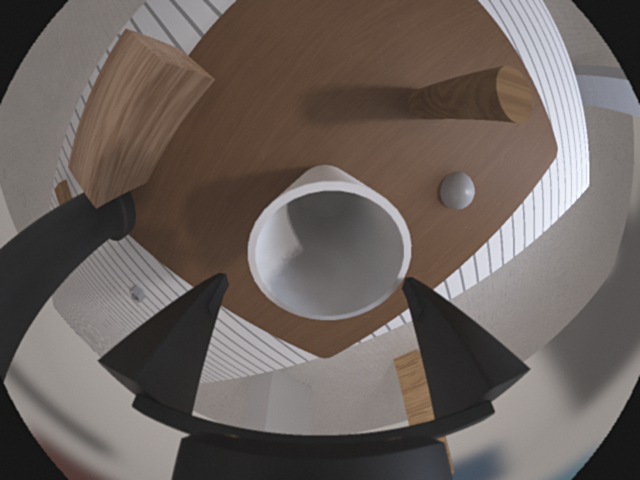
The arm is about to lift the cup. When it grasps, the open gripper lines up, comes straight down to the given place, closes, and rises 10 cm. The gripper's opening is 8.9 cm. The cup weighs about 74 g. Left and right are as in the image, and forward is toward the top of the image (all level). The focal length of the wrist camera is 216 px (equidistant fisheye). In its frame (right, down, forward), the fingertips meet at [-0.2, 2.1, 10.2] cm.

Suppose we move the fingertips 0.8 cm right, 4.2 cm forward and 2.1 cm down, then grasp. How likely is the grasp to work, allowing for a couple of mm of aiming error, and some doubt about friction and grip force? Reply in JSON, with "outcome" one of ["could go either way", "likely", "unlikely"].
{"outcome": "could go either way"}

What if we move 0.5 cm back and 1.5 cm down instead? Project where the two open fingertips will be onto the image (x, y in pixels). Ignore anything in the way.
[238, 269] and [393, 273]

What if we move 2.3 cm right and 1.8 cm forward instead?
[267, 248] and [451, 251]
